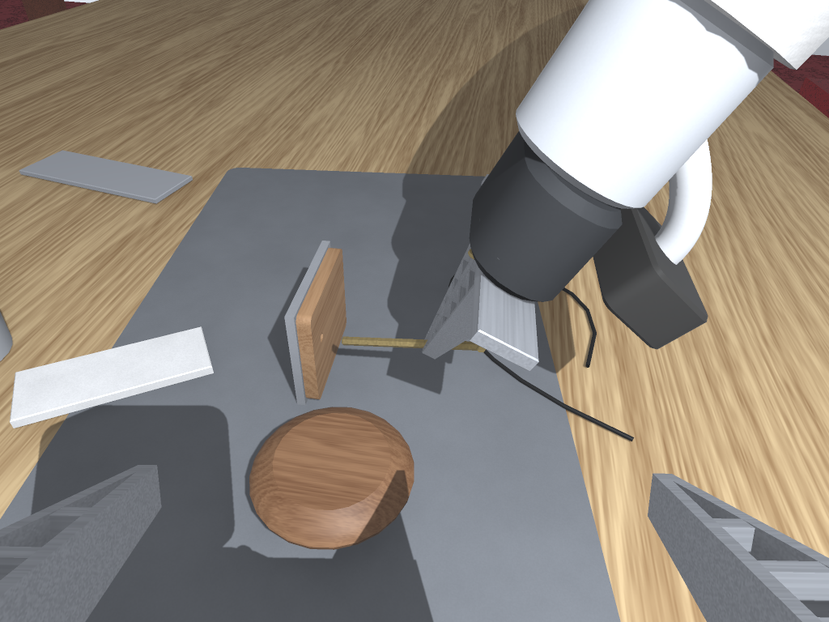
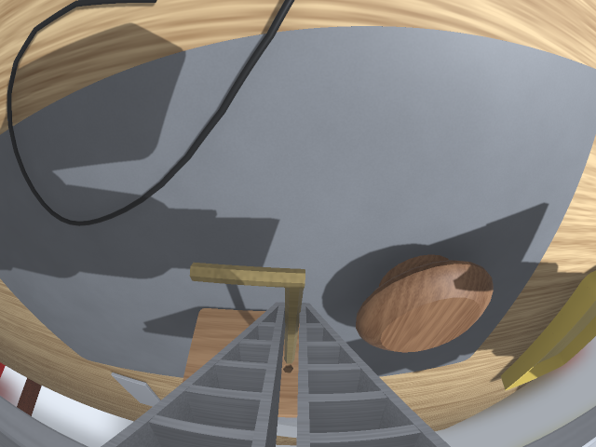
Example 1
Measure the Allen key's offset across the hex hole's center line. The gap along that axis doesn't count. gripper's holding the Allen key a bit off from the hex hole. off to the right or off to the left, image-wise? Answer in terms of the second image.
to the right

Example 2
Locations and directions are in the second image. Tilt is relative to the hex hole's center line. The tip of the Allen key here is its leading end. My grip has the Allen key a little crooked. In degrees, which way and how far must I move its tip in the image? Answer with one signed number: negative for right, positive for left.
-2°

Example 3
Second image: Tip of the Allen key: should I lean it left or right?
Right.

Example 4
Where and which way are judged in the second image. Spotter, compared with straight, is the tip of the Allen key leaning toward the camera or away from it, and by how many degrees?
Away from the camera, 8°
